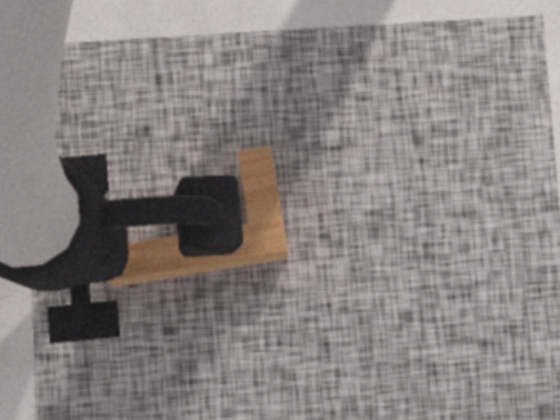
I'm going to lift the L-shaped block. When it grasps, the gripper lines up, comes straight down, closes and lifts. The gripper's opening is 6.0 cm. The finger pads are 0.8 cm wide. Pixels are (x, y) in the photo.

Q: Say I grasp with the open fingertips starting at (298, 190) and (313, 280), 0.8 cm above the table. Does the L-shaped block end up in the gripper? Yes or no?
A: No
